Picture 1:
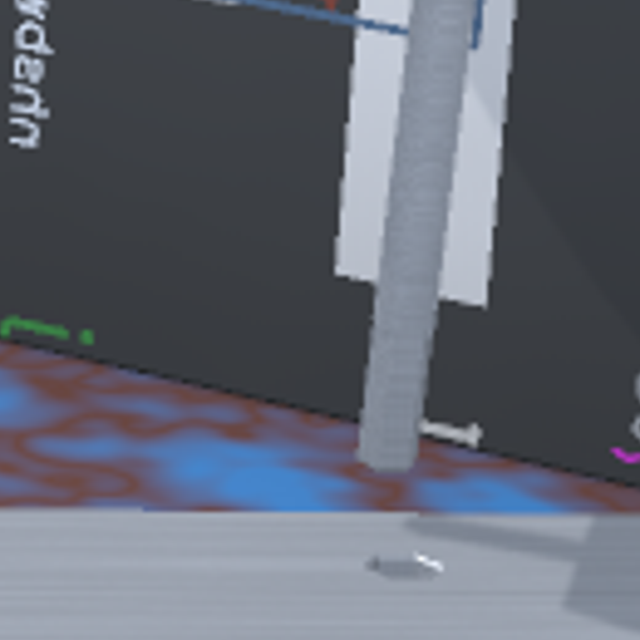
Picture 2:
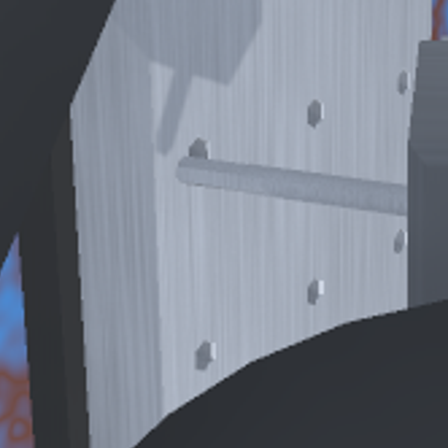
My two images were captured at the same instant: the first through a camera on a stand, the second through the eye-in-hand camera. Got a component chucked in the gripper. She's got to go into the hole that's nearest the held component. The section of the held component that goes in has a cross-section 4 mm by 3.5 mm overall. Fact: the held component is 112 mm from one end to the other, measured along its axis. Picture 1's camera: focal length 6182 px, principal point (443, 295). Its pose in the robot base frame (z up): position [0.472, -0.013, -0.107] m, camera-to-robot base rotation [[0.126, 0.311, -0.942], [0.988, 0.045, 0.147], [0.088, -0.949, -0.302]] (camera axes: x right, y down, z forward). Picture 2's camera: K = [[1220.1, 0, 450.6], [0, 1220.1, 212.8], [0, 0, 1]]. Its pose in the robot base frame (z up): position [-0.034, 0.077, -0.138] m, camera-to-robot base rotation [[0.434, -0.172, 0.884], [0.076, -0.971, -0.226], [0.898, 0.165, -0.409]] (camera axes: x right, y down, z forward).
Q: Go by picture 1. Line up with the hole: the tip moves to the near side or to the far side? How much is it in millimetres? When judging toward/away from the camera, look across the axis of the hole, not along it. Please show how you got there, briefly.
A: Picture 1: tip at (386, 462), hole at (403, 566)
Picture 2: tip at (183, 169), hole at (199, 154)
Let g be the gap along the axis, d the offset away from picture 1's camera, and s the offset to the right in picture 1
s ≈ -1.7 mm
In picture 1 it looks 6.7 mm out along the axis: 0.94 g + 0.34 d = 6.7
In picture 2 it looks -1.8 mm out along the axis: 0.81 g - 0.59 d - 0.05 s = -1.8
Solving: g = 4.0 mm, d = 8.7 mm
=> near side, 8.7 mm

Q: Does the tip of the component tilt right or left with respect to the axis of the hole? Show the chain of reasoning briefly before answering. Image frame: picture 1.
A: Tip at (386, 462)
20 mm back along its center line: (421, 179)
If it were straight, that would be at (413, 167)
The difference has a component of 9.4 px right
At about 15.68 px/mm, that's 9.4 / 15.68 = 0.6 mm
Its back end leans asin(0.6 / 20) = 2° that way, so its tip points left
=> left

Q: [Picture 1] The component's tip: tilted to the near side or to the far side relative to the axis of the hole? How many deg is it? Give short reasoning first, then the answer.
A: If it were straight, the component would be seen about 71° from end-on
It's seen about 65° from end-on
Its back end leans 71 - 65 = 6° to the near side, so its tip points to the far side
=> far side, 6°

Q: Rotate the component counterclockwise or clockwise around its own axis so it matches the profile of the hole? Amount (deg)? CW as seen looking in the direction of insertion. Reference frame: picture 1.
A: Can't tell exactly from this view: probably between 35° clockwise and 3° counterclockwise. A closer look or another angle would help.

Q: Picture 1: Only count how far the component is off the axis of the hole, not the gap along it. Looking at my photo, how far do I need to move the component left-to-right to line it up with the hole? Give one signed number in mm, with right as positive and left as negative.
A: +1.7 mm

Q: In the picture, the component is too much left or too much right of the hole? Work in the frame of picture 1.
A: Too much left
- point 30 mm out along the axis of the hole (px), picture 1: (445, 116)
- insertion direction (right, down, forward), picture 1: [-0.09, 0.95, 0.30]
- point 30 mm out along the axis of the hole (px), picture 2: (383, 186)
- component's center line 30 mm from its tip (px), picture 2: (388, 198)
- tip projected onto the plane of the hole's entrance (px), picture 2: (159, 165)
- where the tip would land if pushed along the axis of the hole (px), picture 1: (381, 519)

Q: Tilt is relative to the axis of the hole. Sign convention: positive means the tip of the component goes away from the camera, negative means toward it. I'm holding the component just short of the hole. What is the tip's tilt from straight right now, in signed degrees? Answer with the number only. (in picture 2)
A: -6
